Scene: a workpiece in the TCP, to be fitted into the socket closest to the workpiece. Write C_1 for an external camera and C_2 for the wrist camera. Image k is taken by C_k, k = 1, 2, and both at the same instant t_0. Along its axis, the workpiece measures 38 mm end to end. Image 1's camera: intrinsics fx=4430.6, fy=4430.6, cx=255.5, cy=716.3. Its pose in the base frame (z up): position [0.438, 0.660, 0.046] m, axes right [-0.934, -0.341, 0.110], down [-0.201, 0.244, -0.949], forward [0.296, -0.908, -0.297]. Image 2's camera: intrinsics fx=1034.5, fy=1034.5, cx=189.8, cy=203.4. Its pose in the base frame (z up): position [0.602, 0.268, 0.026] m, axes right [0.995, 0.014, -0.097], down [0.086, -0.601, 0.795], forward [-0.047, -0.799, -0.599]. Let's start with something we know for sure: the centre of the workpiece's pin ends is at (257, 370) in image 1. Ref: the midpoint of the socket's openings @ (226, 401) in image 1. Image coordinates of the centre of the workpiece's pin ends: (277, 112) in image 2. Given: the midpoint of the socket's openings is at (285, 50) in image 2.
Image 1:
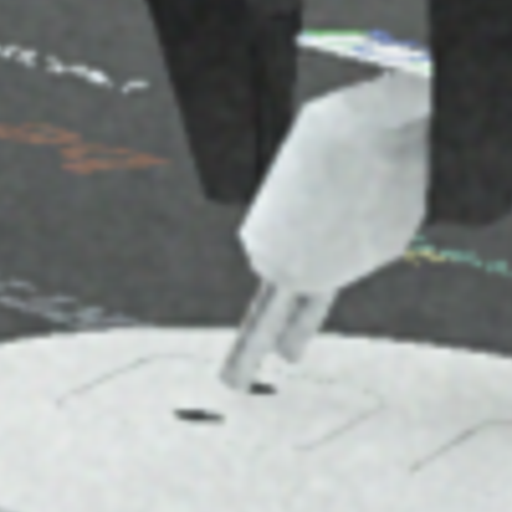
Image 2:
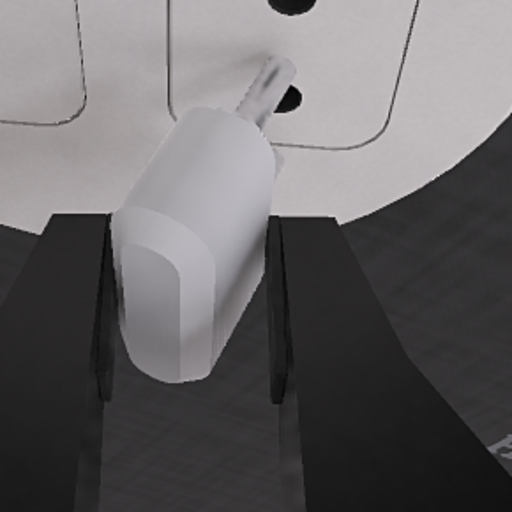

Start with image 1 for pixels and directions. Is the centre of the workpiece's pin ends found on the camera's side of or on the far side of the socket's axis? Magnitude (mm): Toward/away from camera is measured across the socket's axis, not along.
far side, 9.8 mm

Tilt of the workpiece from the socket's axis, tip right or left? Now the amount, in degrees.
left, 20°

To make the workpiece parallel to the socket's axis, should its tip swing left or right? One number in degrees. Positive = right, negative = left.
20

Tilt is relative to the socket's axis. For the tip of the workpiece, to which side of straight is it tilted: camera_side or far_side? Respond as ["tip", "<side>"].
["tip", "far_side"]

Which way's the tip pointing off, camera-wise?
Away from the camera.

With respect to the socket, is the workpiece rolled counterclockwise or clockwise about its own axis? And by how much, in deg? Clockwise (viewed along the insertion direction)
counterclockwise, 1°
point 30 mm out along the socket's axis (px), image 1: (253, 155)
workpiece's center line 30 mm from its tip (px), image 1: (367, 158)
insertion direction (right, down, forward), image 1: [-0.11, 0.95, 0.30]
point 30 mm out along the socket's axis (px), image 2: (274, 229)
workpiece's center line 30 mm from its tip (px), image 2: (182, 269)
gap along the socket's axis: 2.0 mm
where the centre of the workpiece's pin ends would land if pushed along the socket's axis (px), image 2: (278, 102)
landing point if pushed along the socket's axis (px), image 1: (256, 386)

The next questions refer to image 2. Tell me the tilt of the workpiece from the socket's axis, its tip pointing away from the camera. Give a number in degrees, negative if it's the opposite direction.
1
